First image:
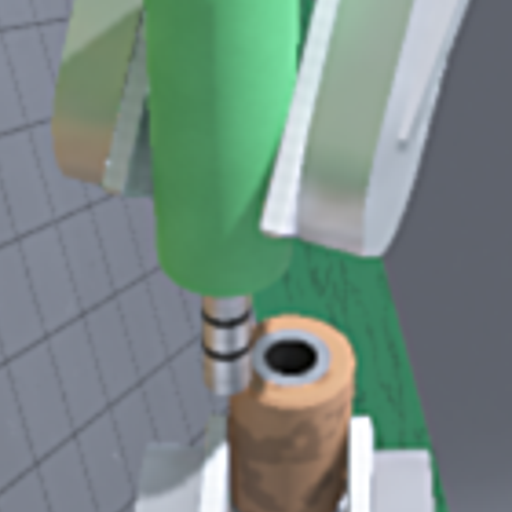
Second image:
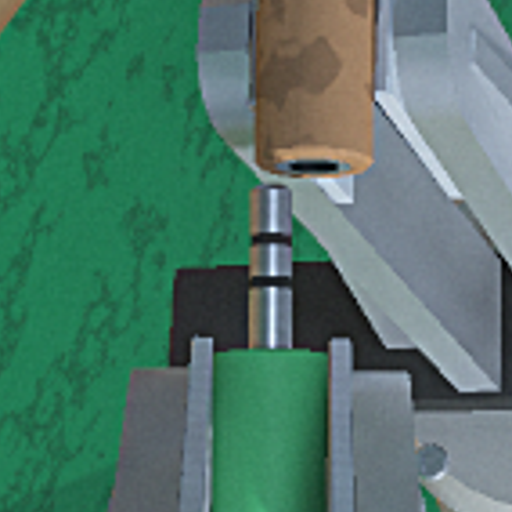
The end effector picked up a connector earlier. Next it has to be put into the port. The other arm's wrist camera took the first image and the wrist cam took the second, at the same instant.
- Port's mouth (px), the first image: (291, 357)
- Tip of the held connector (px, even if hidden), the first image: (226, 381)
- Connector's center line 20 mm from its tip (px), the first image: (223, 185)
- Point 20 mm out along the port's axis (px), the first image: (296, 156)
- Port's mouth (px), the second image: (313, 166)
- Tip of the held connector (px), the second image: (271, 185)
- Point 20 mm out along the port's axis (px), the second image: (310, 416)
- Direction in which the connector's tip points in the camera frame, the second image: [0.00, -0.98, 0.20]
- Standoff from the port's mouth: 0.6 mm
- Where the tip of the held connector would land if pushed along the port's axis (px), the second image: (271, 178)
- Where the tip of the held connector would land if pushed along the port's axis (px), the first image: (226, 387)
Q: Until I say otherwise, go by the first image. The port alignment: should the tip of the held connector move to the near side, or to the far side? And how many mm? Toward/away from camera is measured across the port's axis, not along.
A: 3.2 mm to the far side
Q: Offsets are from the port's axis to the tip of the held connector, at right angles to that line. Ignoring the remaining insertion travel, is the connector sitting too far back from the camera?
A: No.
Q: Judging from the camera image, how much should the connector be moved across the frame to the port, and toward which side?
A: 4.8 mm toward the right
